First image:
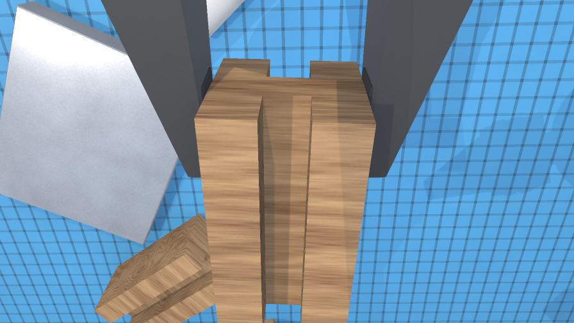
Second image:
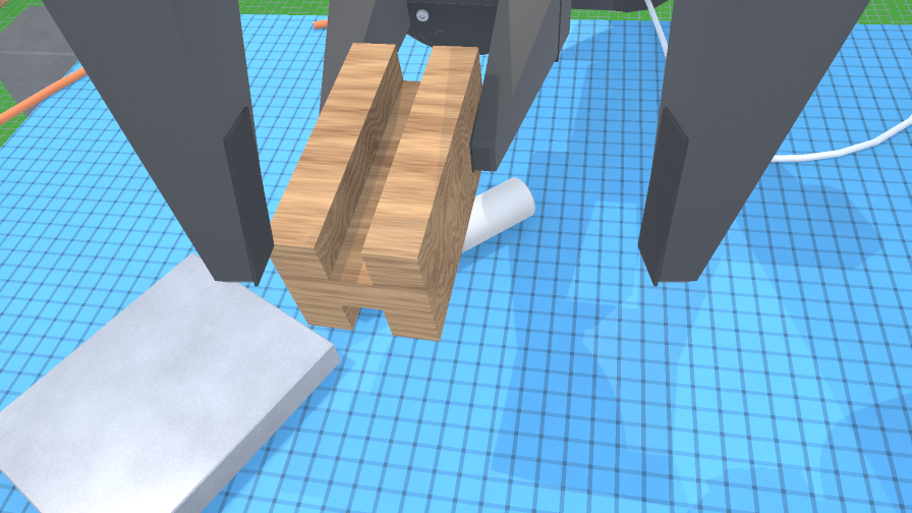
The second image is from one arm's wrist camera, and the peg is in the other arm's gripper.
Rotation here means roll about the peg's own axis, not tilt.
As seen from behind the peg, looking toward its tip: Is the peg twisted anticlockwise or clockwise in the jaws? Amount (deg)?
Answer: 2 deg clockwise

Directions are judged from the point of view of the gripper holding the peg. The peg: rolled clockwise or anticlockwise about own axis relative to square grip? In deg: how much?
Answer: 2 deg clockwise

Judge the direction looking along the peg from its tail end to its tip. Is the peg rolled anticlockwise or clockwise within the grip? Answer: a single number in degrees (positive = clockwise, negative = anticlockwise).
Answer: 2
